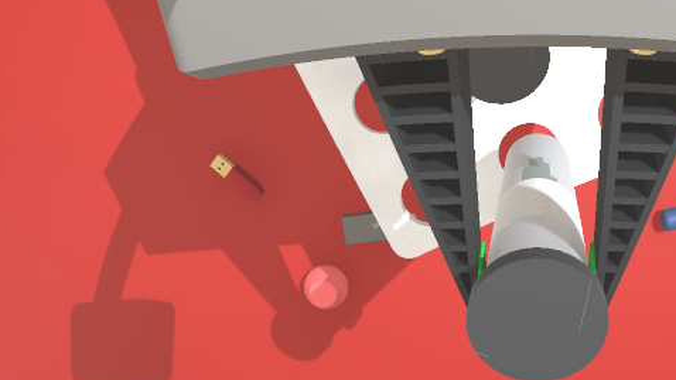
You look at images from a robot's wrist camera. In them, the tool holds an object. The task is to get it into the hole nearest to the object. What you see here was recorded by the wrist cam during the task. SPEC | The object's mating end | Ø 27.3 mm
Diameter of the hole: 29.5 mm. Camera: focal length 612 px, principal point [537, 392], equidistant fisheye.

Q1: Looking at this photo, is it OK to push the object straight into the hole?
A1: No. Swing the object's rear end 8° right and 5° toward the top of the picture, pivoting on its tip. Then guide it straight in.
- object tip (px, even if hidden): [537, 163]
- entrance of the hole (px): [529, 153]
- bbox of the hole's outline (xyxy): [498, 122, 560, 183]
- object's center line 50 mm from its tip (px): [537, 199]
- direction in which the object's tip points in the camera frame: [0.00, -0.60, 0.80]
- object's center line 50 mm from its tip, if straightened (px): [557, 188]
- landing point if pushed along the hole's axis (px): [529, 153]
